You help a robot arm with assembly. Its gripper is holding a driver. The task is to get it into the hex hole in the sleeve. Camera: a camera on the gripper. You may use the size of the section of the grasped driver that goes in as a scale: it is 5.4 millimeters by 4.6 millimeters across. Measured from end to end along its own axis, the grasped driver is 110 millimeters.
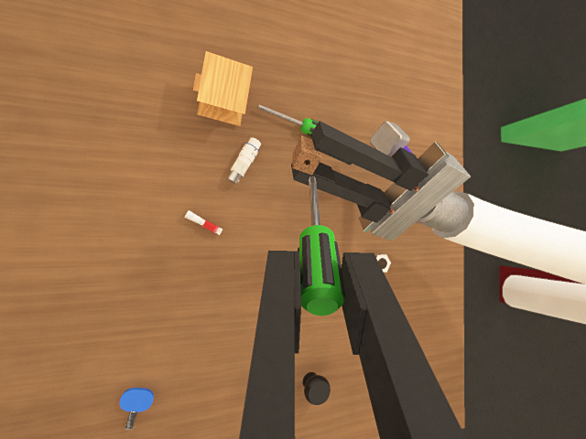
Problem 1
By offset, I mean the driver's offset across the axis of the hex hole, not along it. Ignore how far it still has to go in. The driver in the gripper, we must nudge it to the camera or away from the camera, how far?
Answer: Away from the camera, 5 mm.
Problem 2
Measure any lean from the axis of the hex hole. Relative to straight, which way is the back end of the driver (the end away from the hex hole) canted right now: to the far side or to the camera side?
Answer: Camera side
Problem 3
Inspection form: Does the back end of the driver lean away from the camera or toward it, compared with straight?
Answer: The back end leans 6° toward the camera.
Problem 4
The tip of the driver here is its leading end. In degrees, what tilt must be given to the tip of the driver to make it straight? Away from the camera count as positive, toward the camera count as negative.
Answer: -6°
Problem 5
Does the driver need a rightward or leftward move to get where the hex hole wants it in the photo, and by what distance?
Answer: Leftward, 3 mm
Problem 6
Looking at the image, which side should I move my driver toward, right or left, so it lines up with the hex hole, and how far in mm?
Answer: Left, 3 mm
